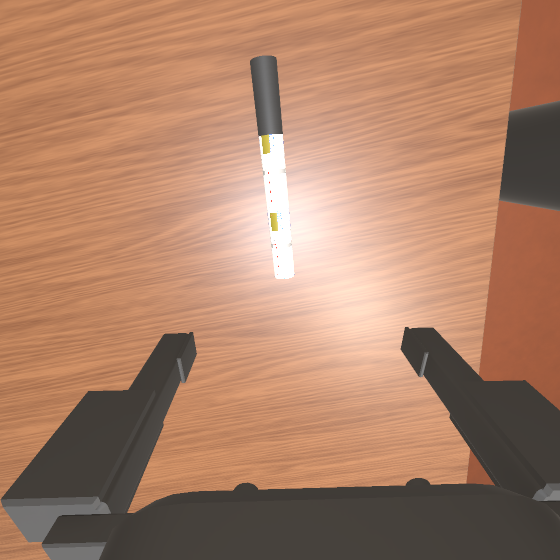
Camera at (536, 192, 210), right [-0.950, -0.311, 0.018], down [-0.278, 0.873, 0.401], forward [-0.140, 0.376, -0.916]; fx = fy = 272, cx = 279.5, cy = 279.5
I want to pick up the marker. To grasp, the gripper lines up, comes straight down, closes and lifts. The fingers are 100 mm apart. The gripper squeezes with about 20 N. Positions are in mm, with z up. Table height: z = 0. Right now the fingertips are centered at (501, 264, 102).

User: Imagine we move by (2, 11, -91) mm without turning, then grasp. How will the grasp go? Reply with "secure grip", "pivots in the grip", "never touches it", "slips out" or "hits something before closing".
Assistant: slips out

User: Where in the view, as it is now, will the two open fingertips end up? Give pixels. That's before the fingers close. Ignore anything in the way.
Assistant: (220, 283) and (345, 280)
